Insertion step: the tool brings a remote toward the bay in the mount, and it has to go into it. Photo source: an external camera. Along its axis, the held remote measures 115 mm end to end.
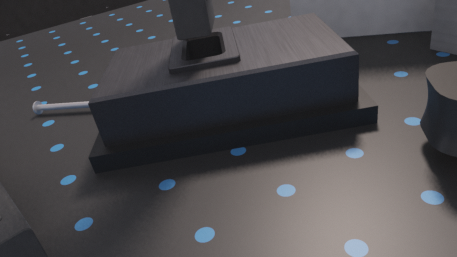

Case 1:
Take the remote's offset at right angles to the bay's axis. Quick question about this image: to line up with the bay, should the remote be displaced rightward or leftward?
It should be displaced rightward.

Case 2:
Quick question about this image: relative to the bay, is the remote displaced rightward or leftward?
It's displaced leftward.

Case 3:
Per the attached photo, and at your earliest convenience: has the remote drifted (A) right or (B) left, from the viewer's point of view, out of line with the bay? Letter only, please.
B

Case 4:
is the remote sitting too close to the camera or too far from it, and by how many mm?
too far from the camera, 6 mm

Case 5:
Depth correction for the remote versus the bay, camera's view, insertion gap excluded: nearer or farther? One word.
nearer

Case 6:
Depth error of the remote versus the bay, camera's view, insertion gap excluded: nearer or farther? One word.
farther
